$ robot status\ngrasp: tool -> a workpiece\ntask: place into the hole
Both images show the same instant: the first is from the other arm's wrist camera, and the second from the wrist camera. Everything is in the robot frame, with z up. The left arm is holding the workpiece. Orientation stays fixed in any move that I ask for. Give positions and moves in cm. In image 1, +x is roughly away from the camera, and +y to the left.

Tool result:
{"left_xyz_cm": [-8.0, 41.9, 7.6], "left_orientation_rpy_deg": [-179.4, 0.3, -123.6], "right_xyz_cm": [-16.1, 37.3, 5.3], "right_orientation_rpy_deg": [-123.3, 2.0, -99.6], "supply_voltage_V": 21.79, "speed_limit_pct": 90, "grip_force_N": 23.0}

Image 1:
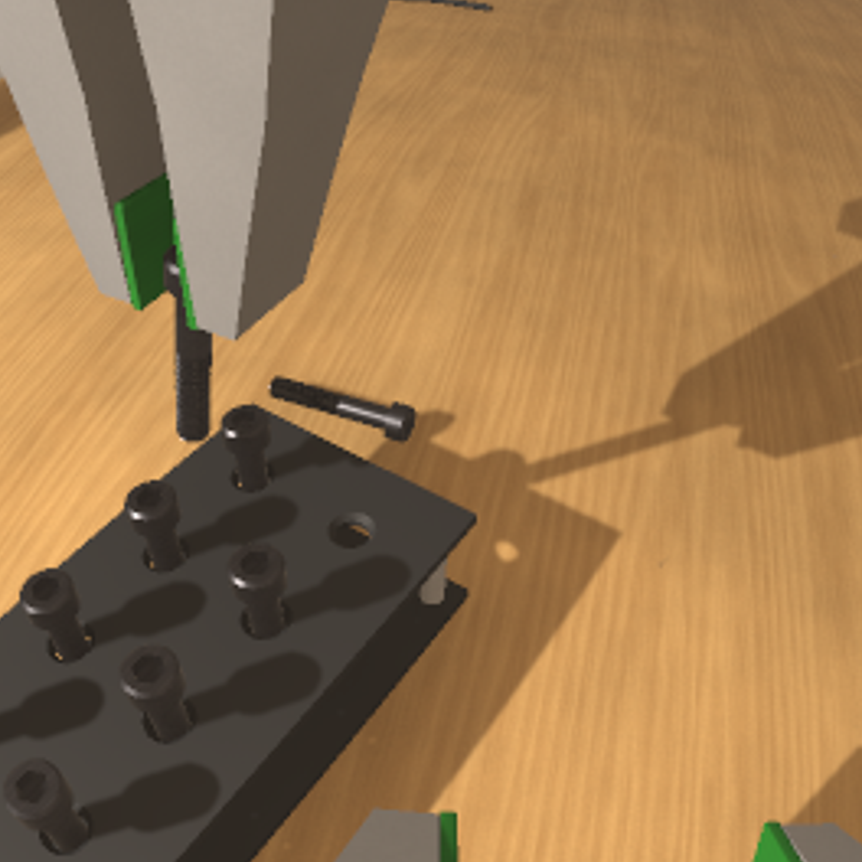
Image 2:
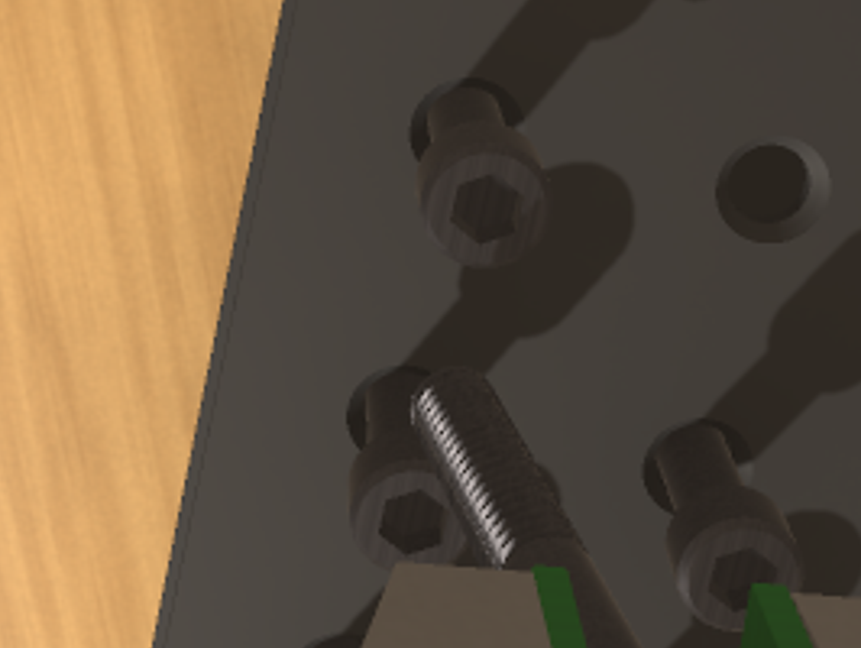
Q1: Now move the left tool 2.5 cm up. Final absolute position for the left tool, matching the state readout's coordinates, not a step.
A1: [-8.0, 41.9, 10.1]
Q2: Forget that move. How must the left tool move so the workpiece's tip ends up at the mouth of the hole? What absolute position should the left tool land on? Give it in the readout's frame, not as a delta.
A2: [-8.7, 39.2, 5.6]
